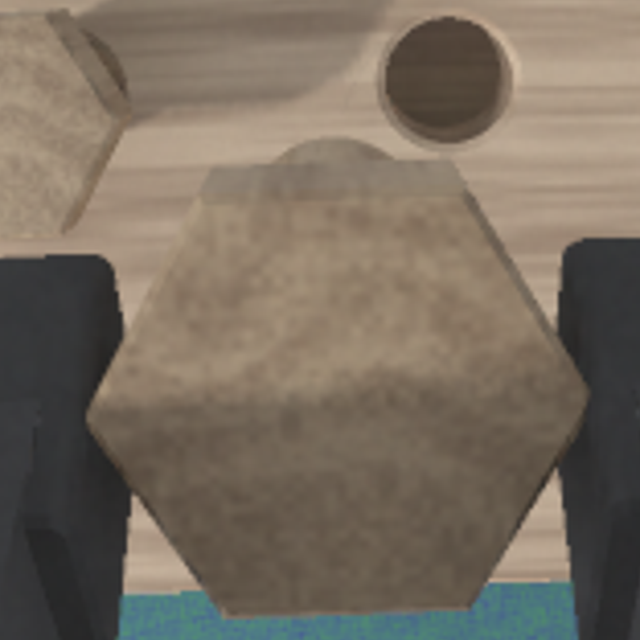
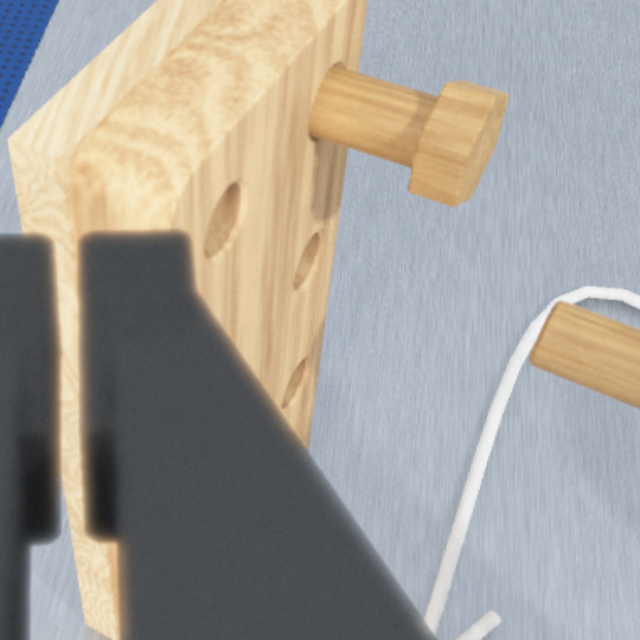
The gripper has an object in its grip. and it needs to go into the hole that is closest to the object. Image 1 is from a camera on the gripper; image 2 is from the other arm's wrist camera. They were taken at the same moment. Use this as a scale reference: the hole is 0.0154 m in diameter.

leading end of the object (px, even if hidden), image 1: (334, 225)
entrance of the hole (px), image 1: (449, 81)
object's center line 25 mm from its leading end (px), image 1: (336, 290)
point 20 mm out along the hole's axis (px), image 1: (459, 96)
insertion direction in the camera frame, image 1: [-0.01, -0.32, 0.95]
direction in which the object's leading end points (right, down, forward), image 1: [-0.04, -0.32, 0.95]
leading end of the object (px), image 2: (542, 331)
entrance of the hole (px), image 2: (309, 262)
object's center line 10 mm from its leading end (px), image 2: (588, 349)
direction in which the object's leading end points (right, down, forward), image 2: [-0.83, -0.41, 0.38]
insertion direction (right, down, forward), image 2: [-0.83, -0.39, 0.39]
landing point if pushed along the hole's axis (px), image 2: (299, 241)
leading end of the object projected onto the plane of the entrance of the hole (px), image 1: (344, 143)
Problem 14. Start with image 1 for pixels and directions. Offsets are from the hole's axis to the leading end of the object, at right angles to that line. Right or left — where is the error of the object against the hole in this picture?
Left
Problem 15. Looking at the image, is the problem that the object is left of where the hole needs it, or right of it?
It's left of it.
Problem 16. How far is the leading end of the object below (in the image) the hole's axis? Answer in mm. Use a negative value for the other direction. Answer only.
7
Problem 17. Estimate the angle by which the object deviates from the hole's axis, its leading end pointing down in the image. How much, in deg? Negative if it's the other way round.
0
